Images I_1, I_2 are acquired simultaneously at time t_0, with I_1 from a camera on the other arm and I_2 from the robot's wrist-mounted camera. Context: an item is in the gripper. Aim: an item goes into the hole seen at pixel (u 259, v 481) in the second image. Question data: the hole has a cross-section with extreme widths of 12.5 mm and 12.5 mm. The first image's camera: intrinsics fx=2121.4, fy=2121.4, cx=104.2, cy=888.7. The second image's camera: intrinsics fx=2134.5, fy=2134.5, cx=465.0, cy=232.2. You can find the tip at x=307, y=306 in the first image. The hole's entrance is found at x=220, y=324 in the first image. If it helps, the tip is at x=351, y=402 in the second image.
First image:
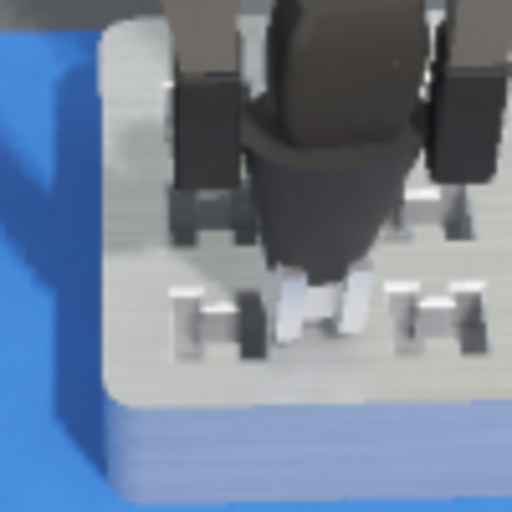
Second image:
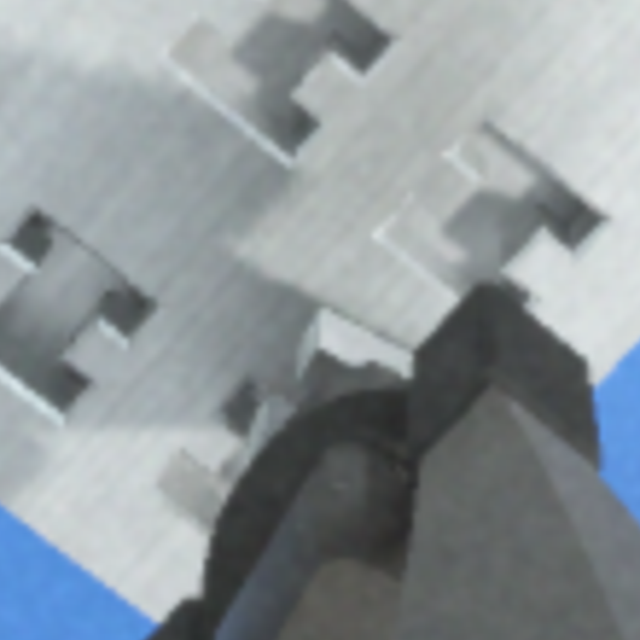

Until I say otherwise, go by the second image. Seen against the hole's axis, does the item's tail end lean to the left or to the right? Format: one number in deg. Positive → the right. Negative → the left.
2

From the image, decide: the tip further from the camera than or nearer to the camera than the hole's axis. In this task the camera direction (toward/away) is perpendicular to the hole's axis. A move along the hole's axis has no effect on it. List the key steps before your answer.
The second image: tip at x=351, y=402, hole at x=259, y=481
The first image: tip at x=307, y=306, hole at x=220, y=324
Let g be the gap along the axis, d the offset away from the second image's camera, and s the offset to the right in the second image
s ≈ 6.2 mm
In the second image it looks -7.6 mm out along the axis: 0.43 g + 0.9 d - 0.04 s = -7.6
In the first image it looks 2.5 mm out along the axis: 0.73 g - 0.38 d - 0.57 s = 2.5
Solving: g = 3.2 mm, d = -9.7 mm
Answer: nearer

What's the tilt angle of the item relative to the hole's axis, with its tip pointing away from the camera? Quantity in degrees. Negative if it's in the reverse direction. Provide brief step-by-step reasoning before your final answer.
Tip at x=351, y=402
30 mm back along its center line: x=344, y=557
If it were straight, that would be at x=328, y=578
The difference has a component of 22.4 px nearer to the camera
At about 13.65 px/mm, that's 22.4 / 13.65 = 1.6 mm
Its tail end leans asin(1.6 / 30) = 3° that way, so its tip points further from the camera
Answer: 3

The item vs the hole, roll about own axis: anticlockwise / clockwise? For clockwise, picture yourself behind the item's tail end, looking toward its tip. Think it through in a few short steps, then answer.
Across its tip, its midline runs from x=288, y=369 to x=413, y=435
Matched to the hole, that would run from x=296, y=358 to x=405, y=446
So it's rolled about 11° anticlockwise
Answer: anticlockwise

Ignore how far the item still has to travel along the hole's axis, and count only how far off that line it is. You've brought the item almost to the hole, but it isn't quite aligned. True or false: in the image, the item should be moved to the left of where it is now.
True

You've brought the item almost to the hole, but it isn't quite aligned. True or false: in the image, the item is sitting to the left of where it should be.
False

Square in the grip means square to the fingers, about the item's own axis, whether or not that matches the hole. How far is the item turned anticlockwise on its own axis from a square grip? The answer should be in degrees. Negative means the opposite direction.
11

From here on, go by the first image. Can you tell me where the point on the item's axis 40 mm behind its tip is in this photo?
x=347, y=41

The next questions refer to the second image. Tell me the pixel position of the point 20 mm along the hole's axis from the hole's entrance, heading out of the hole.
x=234, y=596

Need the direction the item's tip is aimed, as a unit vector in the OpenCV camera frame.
[-0.04, -0.26, 0.96]

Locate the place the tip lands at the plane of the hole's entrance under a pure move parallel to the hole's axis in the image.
x=353, y=387

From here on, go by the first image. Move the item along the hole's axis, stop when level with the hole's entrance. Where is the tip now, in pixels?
x=306, y=324

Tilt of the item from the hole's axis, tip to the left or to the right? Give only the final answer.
left

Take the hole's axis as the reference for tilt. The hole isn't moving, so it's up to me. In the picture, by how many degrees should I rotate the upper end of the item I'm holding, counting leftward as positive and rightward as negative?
3°
